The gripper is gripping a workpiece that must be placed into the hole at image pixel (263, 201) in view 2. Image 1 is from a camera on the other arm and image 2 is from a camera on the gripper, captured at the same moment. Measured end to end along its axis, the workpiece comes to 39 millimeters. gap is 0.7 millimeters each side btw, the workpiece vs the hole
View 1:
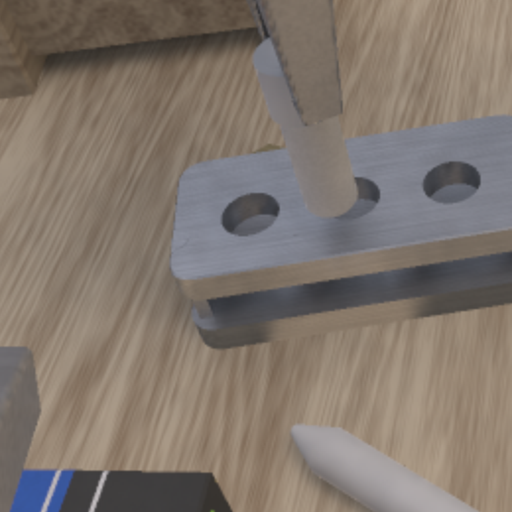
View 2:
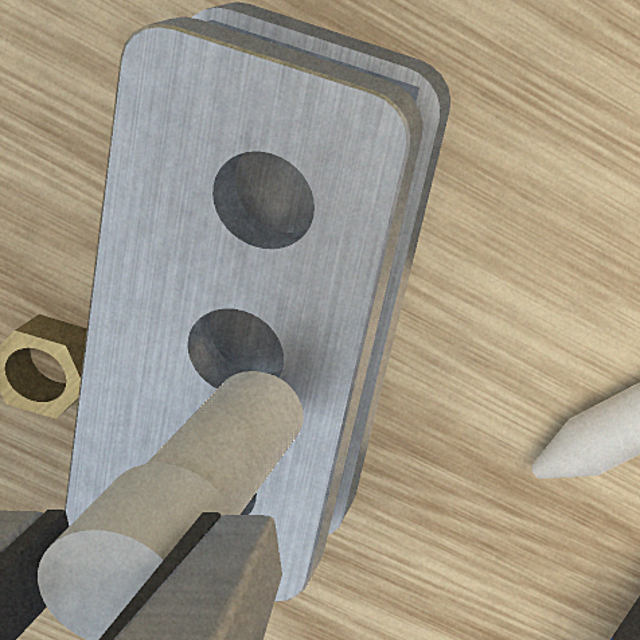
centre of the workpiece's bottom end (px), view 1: (332, 199)
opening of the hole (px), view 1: (451, 182)
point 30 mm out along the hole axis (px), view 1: (431, 74)
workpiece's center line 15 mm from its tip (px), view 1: (316, 146)
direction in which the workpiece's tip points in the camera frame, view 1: [0.11, 0.71, 0.69]
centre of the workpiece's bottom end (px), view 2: (262, 407)
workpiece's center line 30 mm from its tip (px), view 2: (152, 539)
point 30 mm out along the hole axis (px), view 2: (152, 284)
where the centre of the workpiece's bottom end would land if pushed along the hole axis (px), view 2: (280, 384)
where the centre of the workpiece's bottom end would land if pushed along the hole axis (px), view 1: (338, 222)

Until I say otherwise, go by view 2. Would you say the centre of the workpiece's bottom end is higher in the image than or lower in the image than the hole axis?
lower

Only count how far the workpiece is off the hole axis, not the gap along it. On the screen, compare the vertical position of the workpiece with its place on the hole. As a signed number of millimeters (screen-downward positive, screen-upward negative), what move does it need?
-25.1 mm

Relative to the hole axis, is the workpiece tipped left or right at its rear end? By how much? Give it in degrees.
0°

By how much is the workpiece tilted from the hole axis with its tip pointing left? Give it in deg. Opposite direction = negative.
0
